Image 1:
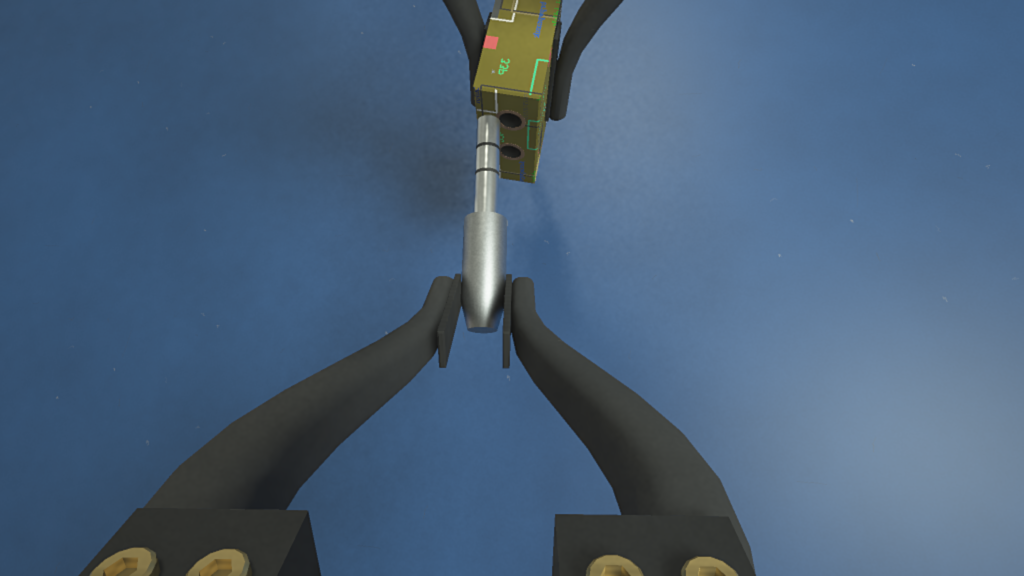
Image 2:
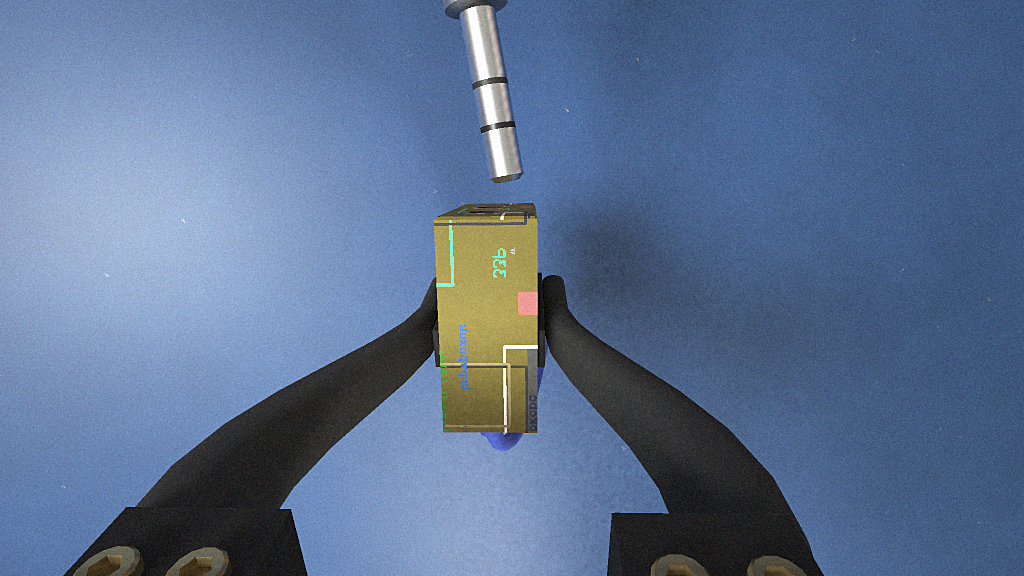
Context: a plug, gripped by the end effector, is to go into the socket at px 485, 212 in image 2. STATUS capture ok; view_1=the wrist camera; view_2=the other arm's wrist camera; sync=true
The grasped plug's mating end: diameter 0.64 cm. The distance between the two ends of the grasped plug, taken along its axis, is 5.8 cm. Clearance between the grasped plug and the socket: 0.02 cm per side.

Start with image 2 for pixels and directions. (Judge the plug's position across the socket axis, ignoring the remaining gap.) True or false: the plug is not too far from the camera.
True
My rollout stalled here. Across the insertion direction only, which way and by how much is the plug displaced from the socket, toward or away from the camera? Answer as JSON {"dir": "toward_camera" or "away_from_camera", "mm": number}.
{"dir": "toward_camera", "mm": 8}
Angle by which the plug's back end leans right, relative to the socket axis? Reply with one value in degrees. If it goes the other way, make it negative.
-9.5
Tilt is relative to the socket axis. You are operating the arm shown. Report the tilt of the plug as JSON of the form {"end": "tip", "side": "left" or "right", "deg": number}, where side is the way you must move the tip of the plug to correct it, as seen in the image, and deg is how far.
{"end": "tip", "side": "left", "deg": 9.5}
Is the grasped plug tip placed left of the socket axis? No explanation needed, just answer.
No
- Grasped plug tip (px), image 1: (488, 119)
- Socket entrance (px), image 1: (510, 120)
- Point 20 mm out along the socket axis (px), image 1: (497, 180)
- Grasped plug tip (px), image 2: (507, 181)
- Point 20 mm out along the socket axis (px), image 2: (483, 106)
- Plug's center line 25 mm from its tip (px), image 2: (481, 37)
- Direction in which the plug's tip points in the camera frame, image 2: [0.18, 0.97, 0.17]
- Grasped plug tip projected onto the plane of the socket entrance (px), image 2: (508, 214)
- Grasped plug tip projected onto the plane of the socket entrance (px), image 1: (493, 101)
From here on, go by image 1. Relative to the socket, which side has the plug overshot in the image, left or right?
Left
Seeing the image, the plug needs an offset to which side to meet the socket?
The right
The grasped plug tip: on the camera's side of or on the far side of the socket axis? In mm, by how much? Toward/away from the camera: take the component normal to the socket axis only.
Camera's side, 6 mm
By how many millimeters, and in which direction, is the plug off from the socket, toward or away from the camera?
6 mm toward the camera
